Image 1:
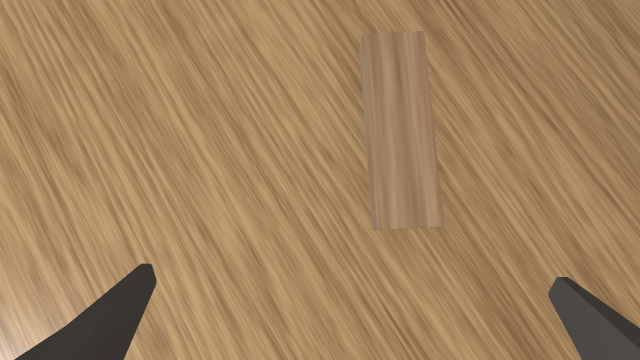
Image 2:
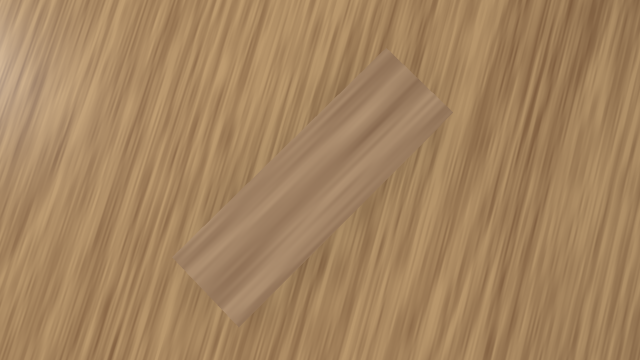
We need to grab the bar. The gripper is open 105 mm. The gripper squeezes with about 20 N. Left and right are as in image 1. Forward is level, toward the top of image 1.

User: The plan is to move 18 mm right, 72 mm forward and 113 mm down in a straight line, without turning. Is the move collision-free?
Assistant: Yes
